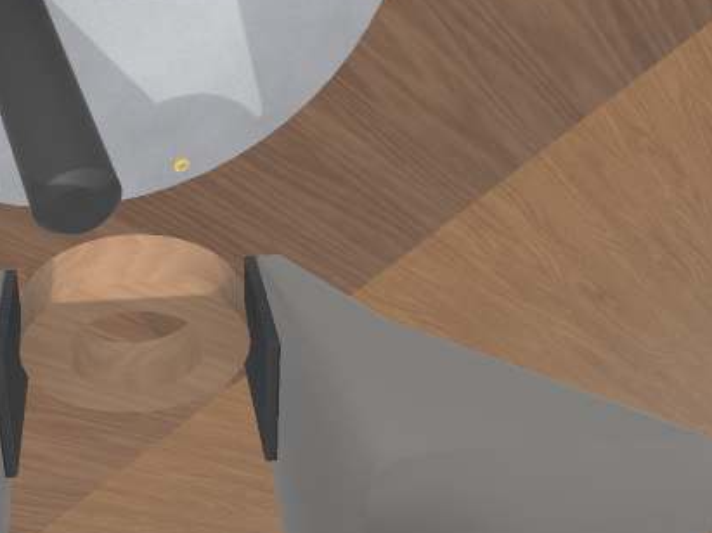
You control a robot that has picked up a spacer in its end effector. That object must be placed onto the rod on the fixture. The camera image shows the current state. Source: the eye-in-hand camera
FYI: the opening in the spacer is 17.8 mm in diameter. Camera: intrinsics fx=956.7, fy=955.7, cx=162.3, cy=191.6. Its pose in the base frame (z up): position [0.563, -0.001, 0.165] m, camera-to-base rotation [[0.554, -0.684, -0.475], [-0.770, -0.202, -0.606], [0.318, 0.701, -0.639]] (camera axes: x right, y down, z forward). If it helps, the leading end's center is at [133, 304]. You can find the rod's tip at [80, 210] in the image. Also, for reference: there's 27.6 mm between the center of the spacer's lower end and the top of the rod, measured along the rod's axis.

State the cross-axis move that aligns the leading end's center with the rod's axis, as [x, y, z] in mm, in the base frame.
[-9.0, -6.1, 0.0]

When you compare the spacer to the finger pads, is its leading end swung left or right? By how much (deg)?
0°

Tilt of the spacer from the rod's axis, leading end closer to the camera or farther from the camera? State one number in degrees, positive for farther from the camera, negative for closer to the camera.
4

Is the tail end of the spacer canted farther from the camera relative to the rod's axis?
No

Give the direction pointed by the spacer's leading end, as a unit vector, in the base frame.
[0.14, -0.22, -0.97]

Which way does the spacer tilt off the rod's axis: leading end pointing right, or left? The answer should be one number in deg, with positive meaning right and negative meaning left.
14

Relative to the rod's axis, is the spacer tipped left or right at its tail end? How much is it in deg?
14° left

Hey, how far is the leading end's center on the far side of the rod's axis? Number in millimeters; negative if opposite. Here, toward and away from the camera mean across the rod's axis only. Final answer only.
-10.6

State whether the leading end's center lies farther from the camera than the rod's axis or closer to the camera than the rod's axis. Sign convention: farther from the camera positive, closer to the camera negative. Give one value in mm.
-10.6

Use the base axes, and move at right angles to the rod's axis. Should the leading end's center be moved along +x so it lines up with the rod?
No
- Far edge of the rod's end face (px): [88, 231]
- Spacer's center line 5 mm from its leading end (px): [134, 336]
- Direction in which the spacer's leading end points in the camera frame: [-0.06, -0.73, 0.68]
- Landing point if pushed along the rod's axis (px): [78, 163]
